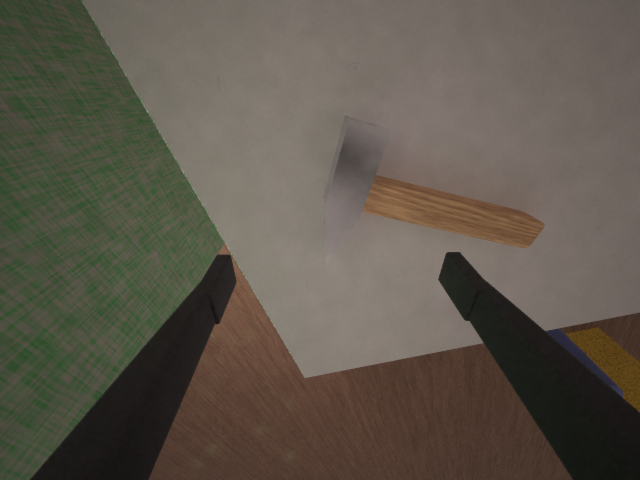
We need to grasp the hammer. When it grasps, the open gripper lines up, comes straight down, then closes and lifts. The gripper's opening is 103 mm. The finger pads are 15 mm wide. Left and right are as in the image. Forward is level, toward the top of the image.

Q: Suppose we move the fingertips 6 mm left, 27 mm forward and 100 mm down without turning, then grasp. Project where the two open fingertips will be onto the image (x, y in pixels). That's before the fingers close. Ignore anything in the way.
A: [256, 163] and [387, 162]

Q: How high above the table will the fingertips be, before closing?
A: 8 mm

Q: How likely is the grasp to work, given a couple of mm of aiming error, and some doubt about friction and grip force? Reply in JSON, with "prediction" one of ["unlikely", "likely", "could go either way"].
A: {"prediction": "likely"}
